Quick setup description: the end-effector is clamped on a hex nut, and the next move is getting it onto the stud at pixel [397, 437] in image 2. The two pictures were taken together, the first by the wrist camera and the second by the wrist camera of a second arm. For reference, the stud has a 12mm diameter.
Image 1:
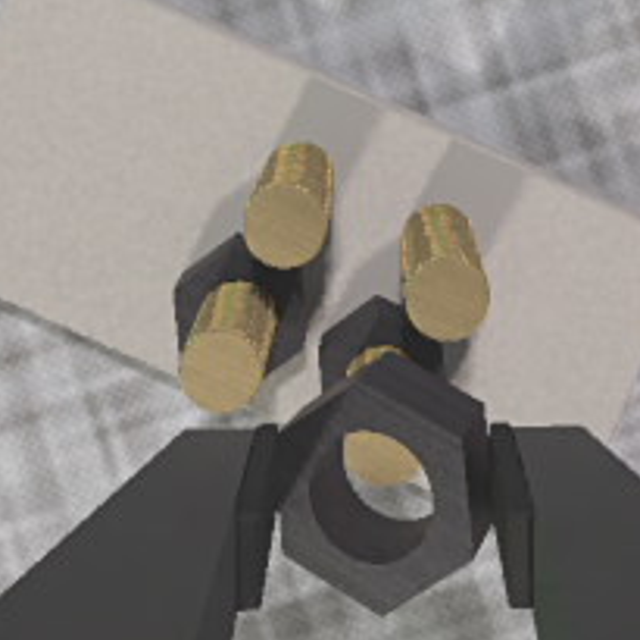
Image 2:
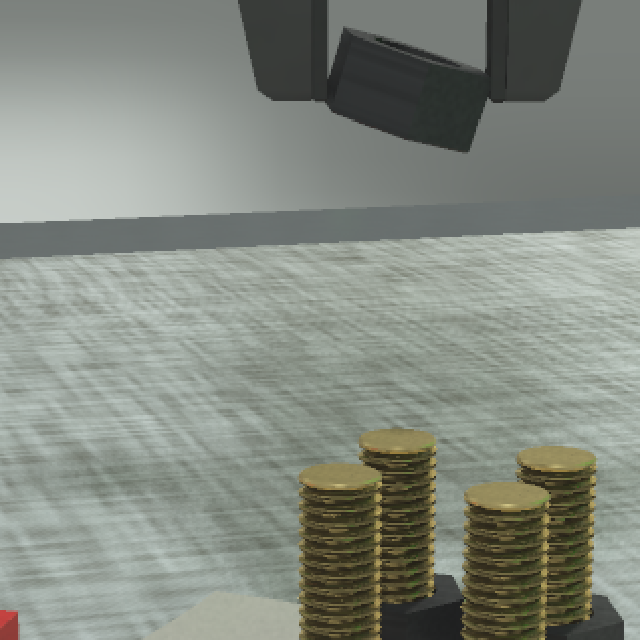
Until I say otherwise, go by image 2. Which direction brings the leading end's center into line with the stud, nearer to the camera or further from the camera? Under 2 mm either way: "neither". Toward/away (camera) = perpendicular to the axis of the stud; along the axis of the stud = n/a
further

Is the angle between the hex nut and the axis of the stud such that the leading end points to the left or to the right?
left

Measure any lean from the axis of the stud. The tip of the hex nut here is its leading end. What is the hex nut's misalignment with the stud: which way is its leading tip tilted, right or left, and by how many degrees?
Left, 17 degrees
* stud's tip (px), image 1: (384, 445)
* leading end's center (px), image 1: (400, 457)
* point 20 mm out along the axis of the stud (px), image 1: (384, 509)
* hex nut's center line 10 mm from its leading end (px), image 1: (371, 497)
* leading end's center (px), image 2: (394, 127)
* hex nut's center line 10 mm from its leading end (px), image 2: (417, 53)
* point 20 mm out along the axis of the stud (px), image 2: (399, 303)
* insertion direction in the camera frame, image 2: [-0.01, 0.96, 0.29]
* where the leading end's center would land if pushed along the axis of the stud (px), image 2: (391, 467)
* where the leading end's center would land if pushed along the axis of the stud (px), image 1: (395, 319)
